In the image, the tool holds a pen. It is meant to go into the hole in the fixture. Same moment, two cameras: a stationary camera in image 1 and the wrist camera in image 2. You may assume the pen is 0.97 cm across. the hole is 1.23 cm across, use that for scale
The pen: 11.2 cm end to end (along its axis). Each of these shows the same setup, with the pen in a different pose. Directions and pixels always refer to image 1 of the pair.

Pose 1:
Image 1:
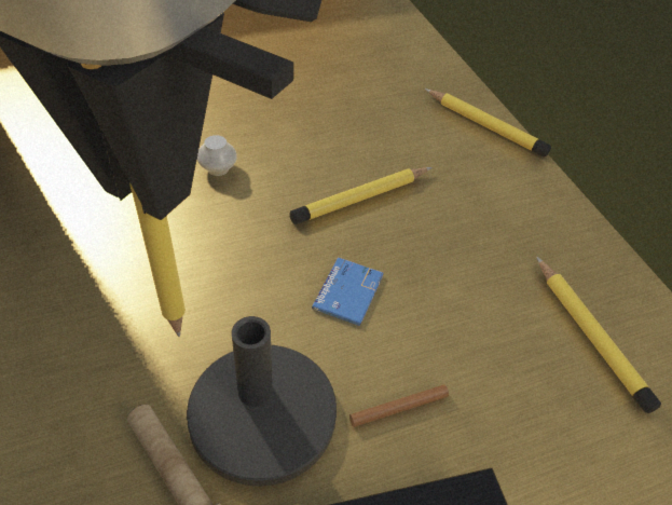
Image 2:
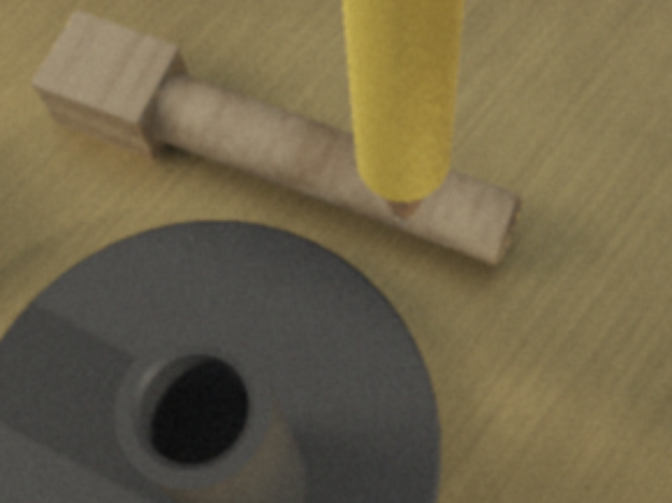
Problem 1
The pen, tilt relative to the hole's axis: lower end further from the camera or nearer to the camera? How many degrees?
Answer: 0°

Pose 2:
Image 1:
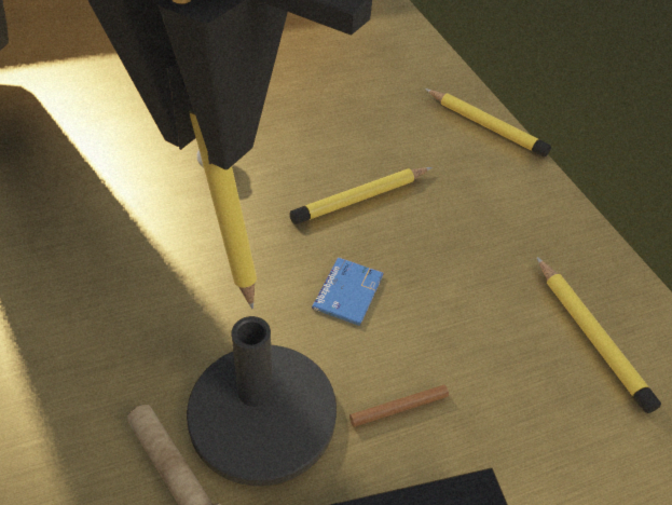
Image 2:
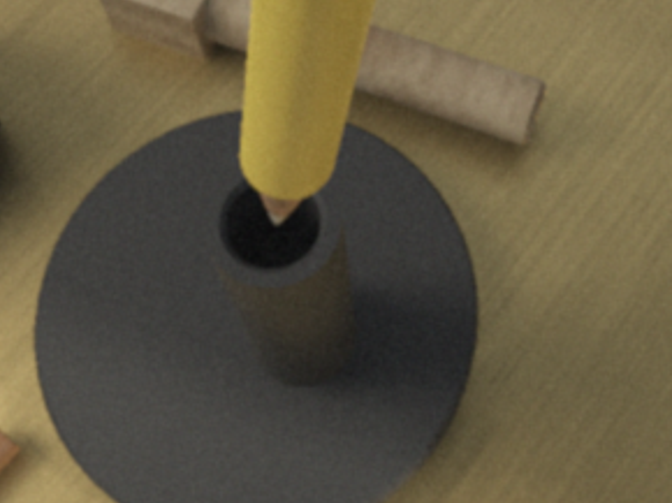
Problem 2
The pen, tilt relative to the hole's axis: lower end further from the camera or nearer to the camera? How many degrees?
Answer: 6° nearer
